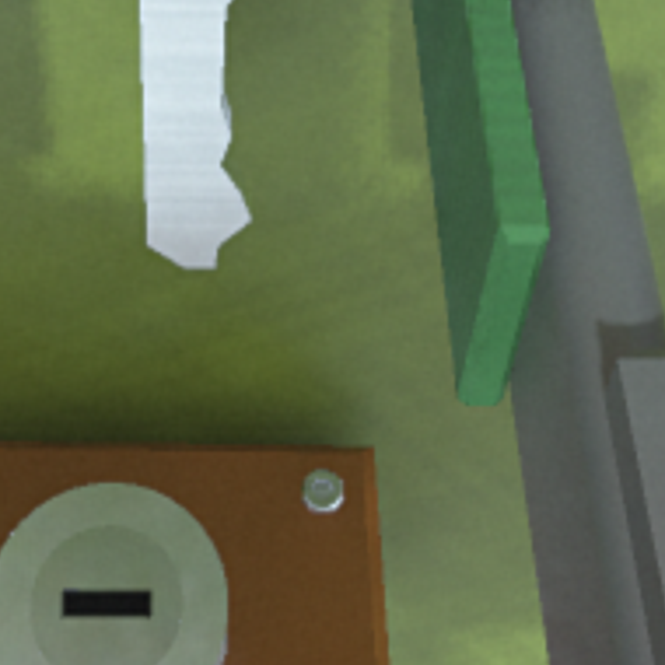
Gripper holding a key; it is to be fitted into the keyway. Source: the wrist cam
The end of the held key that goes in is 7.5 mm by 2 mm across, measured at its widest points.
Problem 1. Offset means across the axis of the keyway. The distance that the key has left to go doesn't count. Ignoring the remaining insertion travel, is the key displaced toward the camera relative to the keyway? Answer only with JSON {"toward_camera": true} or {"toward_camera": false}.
{"toward_camera": false}

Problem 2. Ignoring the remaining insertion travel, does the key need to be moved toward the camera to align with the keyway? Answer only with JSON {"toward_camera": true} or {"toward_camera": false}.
{"toward_camera": true}

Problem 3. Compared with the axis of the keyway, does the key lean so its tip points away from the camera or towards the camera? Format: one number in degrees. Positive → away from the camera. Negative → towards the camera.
0

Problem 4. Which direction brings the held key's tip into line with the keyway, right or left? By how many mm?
left, 8.4 mm

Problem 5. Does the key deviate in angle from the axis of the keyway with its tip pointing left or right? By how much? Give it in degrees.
0 degrees
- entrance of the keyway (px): [106, 603]
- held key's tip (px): [199, 255]
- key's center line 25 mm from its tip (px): [201, 43]
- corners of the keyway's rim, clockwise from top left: [62, 588], [152, 589], [151, 618], [60, 617]
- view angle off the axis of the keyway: 21 degrees
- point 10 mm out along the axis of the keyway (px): [102, 556]
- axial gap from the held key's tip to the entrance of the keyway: 41.7 mm
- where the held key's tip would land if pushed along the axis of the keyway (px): [196, 501]
